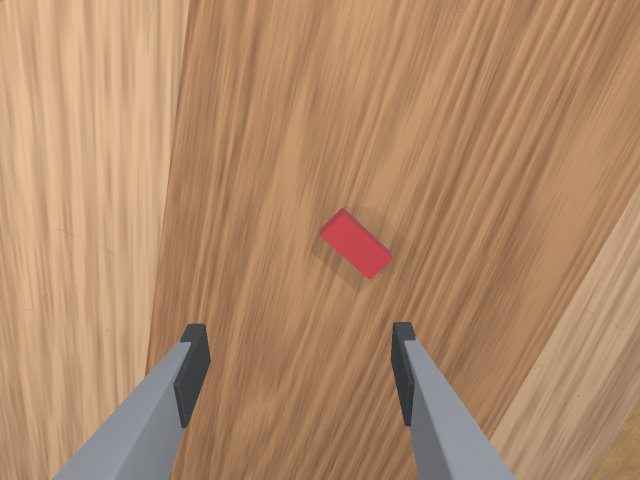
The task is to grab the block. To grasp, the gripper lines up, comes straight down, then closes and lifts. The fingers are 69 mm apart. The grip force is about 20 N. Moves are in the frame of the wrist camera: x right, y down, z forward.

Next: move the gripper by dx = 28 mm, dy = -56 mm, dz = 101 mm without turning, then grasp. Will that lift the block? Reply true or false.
false

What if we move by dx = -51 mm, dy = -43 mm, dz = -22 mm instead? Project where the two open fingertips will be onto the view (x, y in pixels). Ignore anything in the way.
(36, 226) and (247, 223)

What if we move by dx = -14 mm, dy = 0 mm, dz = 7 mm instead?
(178, 339) and (353, 337)
